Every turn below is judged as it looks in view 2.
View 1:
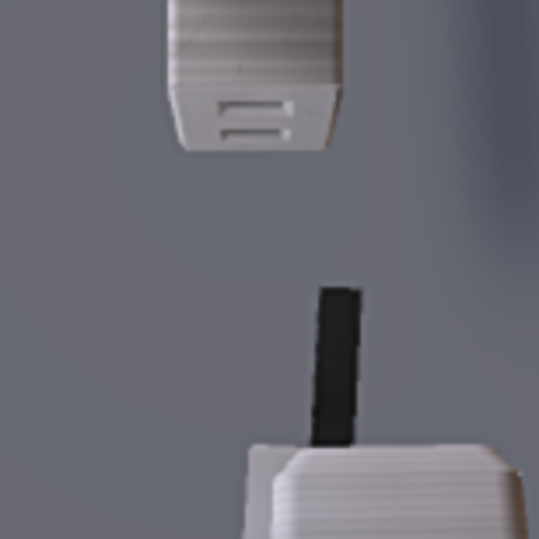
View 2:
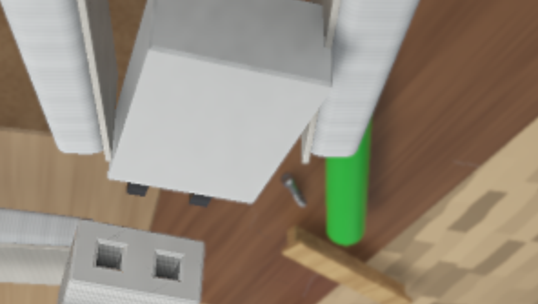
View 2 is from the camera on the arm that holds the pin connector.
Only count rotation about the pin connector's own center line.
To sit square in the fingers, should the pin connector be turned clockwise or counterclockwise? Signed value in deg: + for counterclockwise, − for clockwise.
3

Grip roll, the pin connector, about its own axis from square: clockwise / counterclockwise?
Clockwise
